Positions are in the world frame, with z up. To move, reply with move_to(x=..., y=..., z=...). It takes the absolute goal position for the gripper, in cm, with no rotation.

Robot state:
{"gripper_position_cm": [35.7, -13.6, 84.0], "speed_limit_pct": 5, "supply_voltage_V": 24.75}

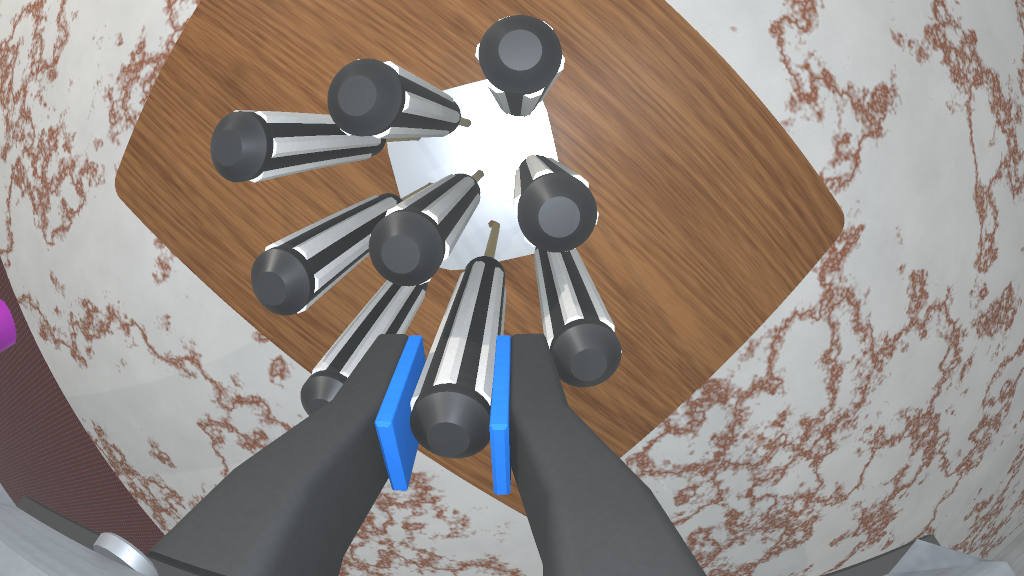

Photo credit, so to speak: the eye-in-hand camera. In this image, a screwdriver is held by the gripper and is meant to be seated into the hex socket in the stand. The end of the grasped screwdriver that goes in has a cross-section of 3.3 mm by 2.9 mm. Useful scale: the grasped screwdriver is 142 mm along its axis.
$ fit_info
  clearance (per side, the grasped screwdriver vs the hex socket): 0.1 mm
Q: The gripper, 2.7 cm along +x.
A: move_to(x=38.4, y=-13.6, z=84.0)
